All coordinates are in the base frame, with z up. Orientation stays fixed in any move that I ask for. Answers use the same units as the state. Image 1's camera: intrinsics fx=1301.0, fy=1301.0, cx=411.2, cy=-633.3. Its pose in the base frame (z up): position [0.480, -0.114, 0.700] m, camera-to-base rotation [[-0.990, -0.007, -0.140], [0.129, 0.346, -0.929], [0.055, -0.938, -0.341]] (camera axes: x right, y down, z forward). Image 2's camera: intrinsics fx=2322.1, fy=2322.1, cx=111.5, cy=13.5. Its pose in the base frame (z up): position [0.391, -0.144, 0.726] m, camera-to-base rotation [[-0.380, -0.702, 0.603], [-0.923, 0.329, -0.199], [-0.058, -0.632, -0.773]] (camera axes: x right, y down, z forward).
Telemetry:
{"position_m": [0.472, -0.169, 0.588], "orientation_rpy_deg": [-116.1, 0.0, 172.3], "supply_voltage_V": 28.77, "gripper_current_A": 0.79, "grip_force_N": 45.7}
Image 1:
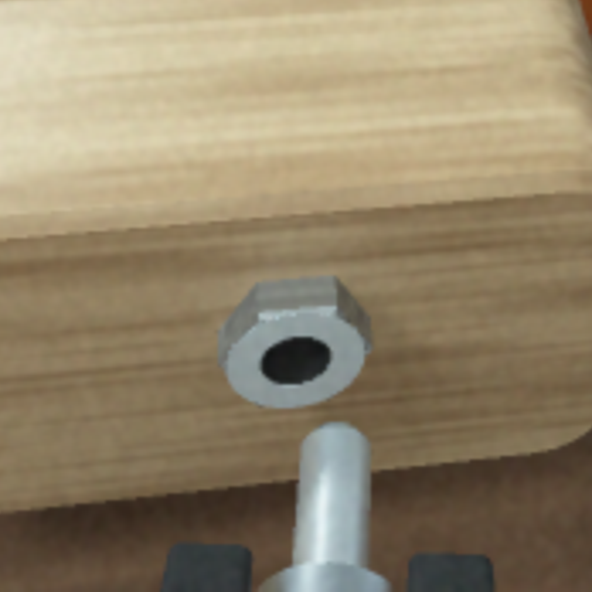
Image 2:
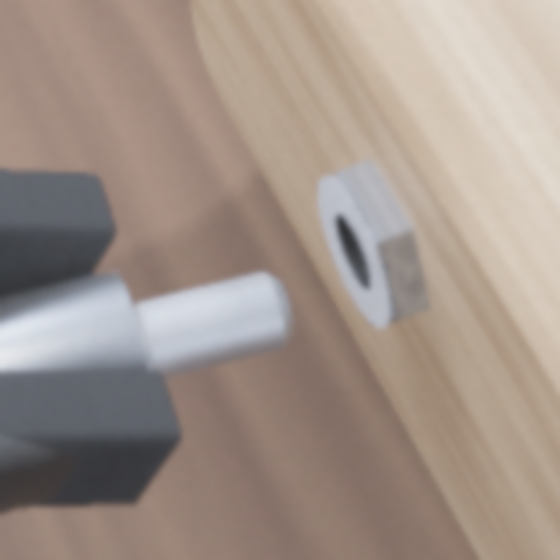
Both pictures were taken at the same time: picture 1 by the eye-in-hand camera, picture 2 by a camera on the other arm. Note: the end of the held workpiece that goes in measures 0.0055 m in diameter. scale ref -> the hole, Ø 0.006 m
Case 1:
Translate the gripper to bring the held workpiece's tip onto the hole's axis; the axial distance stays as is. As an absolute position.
[0.475, -0.169, 0.587]
